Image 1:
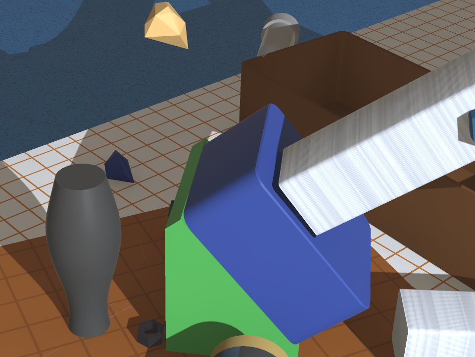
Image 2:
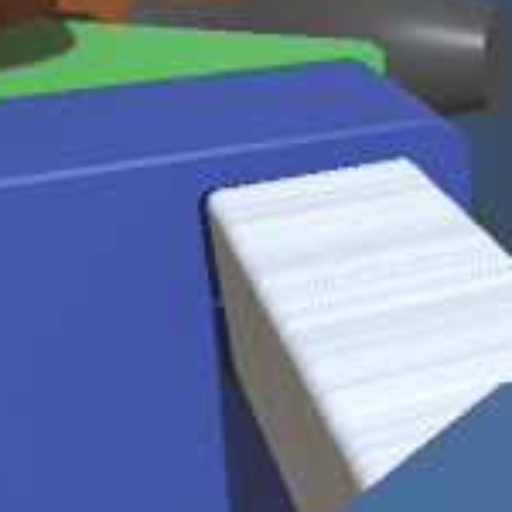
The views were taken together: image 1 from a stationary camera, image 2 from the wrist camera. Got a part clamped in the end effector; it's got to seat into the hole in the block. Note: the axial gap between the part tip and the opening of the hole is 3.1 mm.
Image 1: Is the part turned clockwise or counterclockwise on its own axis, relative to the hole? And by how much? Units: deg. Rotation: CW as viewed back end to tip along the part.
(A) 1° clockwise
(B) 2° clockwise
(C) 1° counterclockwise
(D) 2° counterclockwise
D

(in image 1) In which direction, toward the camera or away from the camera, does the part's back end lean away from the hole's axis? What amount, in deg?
away, 1°

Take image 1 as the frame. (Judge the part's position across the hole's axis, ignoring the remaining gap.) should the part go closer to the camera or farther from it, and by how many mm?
farther from the camera, 1.6 mm
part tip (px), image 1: (300, 191)
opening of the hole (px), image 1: (296, 193)
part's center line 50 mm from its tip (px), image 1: (393, 144)
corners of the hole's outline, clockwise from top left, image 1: (278, 149), (319, 200), (315, 240), (271, 187)
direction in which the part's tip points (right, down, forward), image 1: [-0.81, 0.42, 0.40]
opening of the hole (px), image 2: (315, 271)
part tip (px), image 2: (325, 270)
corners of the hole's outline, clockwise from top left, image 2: (195, 191), (408, 157), (417, 341), (223, 385)
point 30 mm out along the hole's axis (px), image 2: (377, 349)
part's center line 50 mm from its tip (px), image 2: (424, 414)
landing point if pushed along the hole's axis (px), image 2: (319, 263)
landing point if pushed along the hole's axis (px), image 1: (295, 194)
